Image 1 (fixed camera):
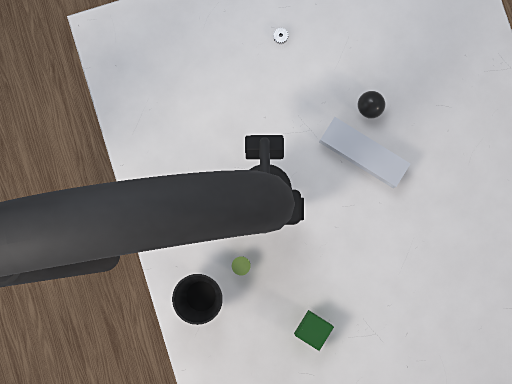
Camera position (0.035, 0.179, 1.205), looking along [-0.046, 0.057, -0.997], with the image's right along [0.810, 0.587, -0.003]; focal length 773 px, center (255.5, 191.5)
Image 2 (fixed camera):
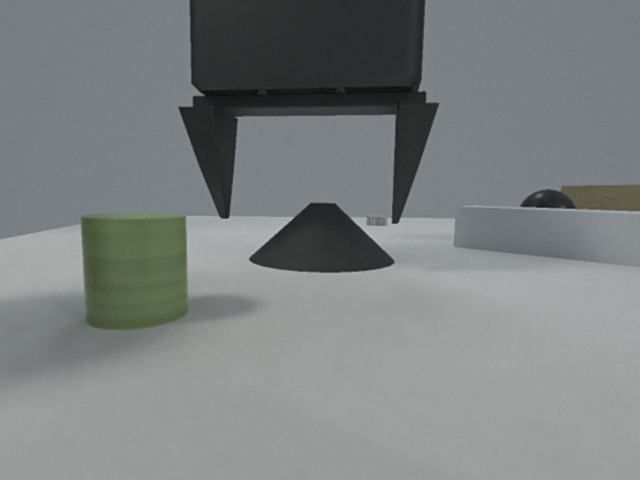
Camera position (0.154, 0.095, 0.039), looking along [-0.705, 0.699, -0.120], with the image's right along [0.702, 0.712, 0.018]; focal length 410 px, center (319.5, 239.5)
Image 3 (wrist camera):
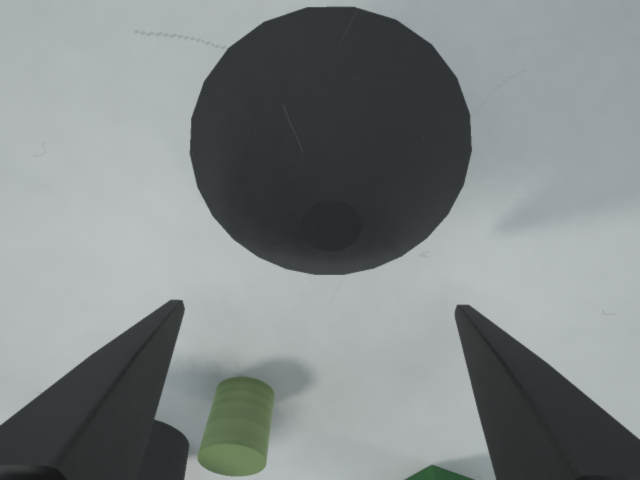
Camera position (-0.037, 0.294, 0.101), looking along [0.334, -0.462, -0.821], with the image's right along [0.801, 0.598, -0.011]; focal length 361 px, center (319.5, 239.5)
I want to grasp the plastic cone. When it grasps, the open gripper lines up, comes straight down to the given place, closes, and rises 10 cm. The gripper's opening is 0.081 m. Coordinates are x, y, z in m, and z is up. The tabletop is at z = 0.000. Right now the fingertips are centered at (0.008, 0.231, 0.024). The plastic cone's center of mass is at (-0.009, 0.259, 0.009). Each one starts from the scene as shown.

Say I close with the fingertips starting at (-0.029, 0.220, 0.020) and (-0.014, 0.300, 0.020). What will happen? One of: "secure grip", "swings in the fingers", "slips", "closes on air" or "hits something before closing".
slips

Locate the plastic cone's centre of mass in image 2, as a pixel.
(322, 242)

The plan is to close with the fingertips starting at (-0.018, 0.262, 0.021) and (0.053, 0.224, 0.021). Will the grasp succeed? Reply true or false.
false

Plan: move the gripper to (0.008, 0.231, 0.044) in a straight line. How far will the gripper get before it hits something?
All the way

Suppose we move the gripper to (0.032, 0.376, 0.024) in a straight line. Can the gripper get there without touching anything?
No

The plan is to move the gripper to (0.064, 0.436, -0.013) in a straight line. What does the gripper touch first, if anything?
The plastic cone
